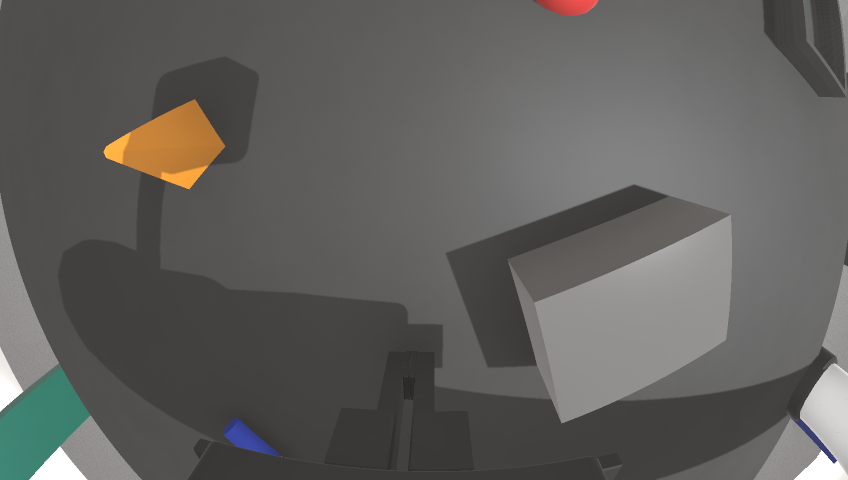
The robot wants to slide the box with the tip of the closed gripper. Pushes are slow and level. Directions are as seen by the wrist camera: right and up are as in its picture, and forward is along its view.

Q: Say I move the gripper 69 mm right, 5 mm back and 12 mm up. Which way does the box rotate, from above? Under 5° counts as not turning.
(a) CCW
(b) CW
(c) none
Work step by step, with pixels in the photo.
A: The push goes from (412, 362) to (561, 335).
In the photo, it goes mostly right.
The center of mass is at (628, 303). Projected to the push's height, it's at (616, 292).
The push's line passes below the center of mass.
Pushing right, below the center of mass, turns it counterclockwise.
Answer: a
